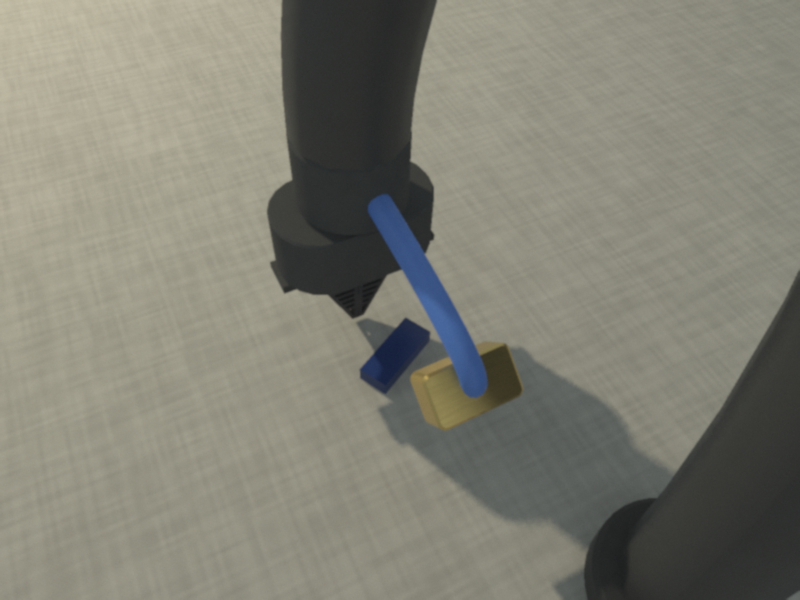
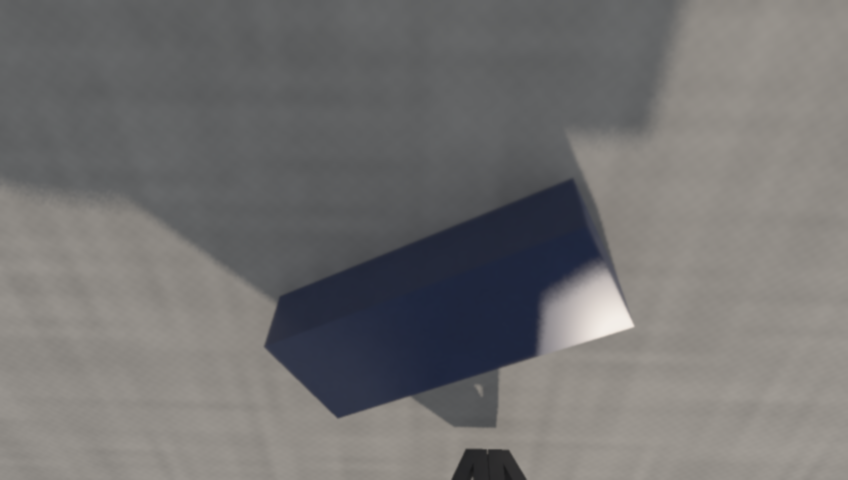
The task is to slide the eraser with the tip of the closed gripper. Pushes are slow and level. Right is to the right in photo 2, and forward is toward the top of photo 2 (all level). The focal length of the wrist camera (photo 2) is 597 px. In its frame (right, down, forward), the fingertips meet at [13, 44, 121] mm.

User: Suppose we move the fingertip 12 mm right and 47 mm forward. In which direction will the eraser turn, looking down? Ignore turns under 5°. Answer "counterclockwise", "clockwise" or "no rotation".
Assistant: counterclockwise
